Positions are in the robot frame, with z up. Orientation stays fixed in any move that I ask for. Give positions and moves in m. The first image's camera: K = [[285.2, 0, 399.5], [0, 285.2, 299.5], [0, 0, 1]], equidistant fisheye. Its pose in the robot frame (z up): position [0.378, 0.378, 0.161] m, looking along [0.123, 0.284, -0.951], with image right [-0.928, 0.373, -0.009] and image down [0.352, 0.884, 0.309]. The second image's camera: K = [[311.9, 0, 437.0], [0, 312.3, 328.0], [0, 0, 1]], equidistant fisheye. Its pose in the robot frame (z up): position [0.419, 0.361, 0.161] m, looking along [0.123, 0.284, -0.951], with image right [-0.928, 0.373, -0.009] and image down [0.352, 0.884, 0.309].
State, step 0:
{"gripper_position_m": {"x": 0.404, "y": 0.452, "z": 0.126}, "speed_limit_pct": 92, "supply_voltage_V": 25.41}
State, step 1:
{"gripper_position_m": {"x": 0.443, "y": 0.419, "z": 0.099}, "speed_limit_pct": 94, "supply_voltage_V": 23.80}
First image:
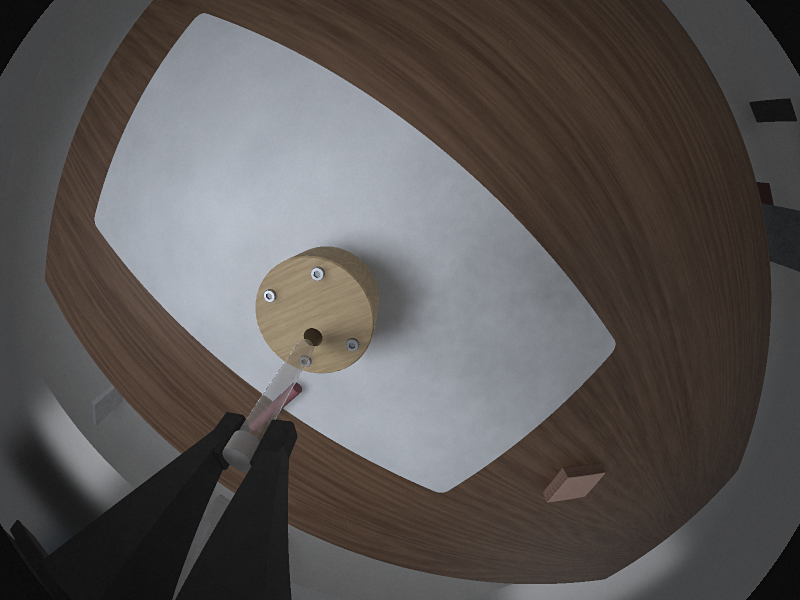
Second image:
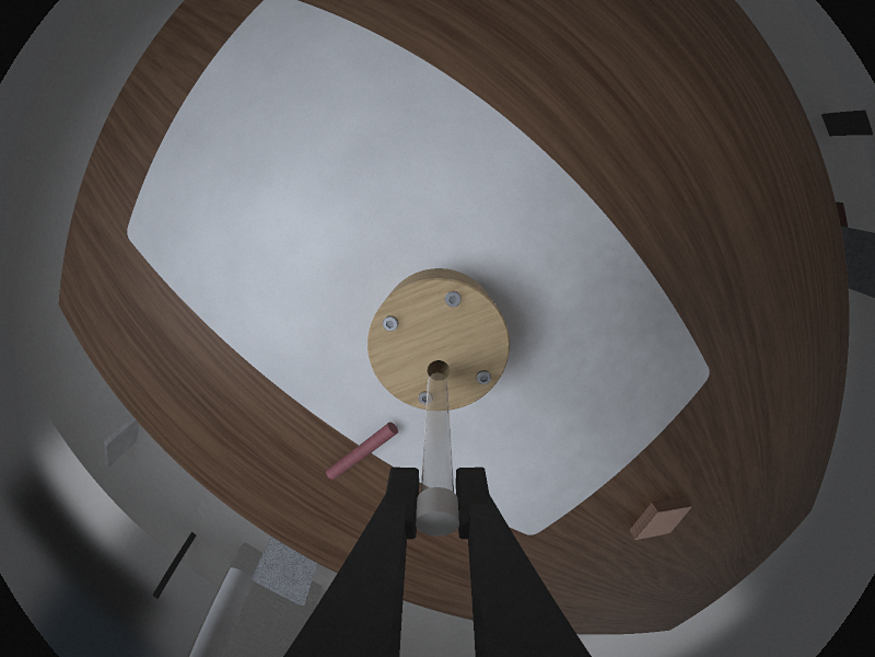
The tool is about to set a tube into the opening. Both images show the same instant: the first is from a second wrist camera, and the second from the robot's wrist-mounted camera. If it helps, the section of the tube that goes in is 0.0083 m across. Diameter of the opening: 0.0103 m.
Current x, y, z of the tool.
{"x": 0.443, "y": 0.419, "z": 0.099}

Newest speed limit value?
94%

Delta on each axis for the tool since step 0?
{"x": 0.039, "y": -0.033, "z": -0.027}
